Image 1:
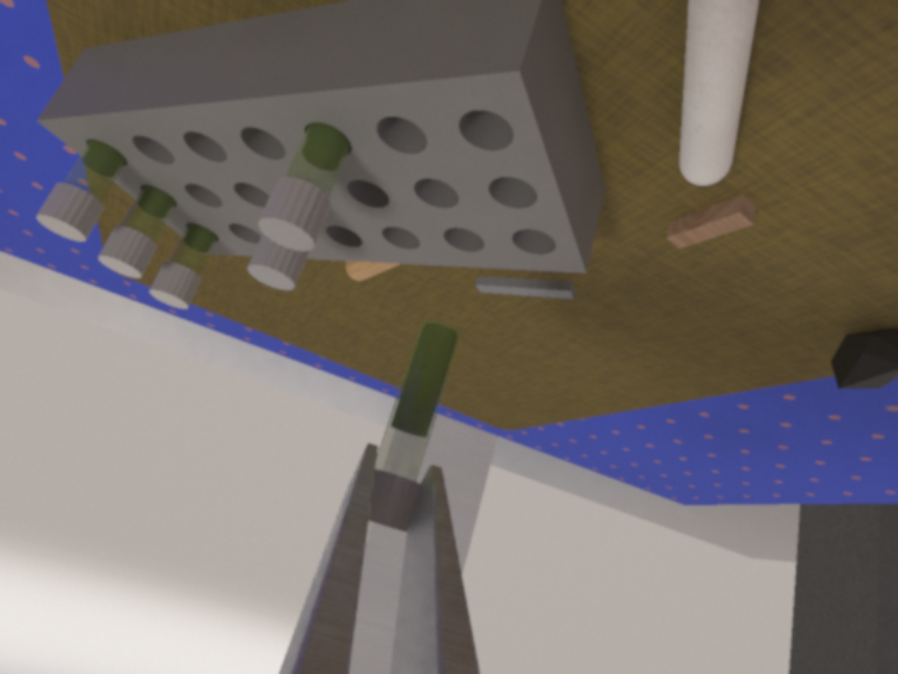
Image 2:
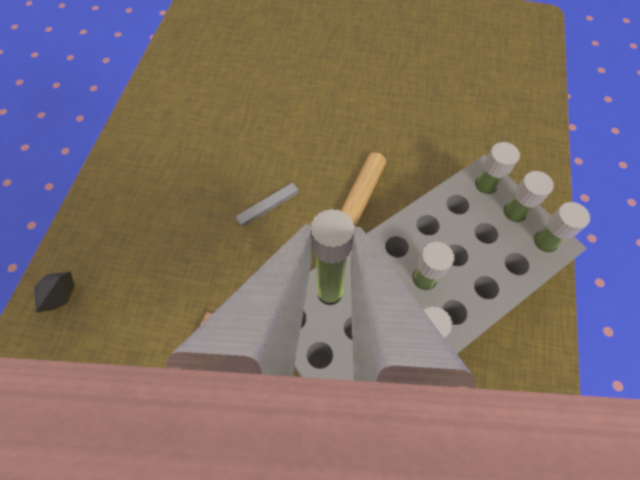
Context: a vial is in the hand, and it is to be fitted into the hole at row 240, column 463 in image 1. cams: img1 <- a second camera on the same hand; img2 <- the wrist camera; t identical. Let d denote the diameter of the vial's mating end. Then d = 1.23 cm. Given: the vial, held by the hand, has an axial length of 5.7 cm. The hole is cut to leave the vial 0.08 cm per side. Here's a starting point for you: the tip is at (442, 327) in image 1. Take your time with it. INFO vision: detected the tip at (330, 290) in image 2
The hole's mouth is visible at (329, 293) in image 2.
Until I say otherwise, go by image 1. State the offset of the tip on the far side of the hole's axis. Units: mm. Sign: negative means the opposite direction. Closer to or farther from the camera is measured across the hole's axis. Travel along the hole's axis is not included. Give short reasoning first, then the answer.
Image 1: tip at (442, 327), hole at (463, 240)
Image 2: tip at (330, 290), hole at (329, 293)
Let g be the gap along the axis, d the offset away from image 1's camera, and s the offset to the right in image 1
s ≈ 1.6 mm
In image 1 it looks 25.6 mm out along the axis: 0.87 g + 0.5 d = 25.6
In image 2 it looks 1.3 mm out along the axis: 0.32 g + 0.94 d - 0.15 s = 1.3
Solving: g = 35.4 mm, d = -10.4 mm
Answer: -10.4
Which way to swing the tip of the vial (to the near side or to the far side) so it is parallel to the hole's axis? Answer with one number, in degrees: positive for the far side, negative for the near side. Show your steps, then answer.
If it were straight, the vial would be seen about 68° from end-on
It's seen about 72° from end-on
Its back end leans 72 - 68 = 4° to the far side, so its tip points to the near side
Answer: 4
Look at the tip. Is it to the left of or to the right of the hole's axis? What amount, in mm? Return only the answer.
right, 1.6 mm
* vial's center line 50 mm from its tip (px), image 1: (387, 497)
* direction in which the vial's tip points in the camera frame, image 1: [0.29, -0.91, 0.30]
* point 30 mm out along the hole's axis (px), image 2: (330, 273)
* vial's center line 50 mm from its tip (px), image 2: (332, 237)
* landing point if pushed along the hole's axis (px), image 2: (329, 312)
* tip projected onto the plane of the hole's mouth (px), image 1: (473, 225)
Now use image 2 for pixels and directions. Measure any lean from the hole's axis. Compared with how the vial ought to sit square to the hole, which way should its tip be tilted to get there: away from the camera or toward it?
Away from the camera
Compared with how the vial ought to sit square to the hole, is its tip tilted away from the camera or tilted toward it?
Toward it
